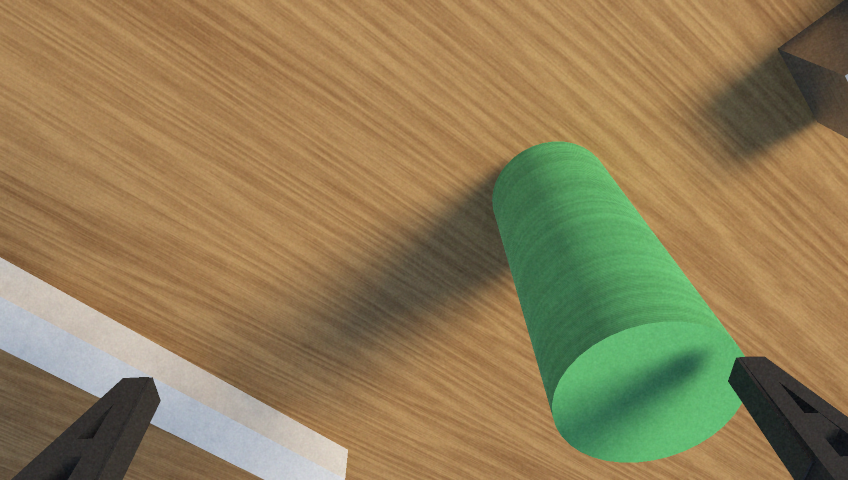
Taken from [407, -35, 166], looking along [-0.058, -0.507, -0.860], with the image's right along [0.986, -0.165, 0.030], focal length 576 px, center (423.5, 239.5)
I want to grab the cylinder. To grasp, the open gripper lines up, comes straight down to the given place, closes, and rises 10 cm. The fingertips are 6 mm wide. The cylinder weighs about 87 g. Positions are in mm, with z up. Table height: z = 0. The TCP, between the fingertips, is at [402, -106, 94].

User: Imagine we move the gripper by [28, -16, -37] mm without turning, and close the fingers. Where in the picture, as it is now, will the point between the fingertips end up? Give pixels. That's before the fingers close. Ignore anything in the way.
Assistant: [561, 299]

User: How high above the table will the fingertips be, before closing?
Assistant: 57 mm

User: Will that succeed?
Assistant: Yes
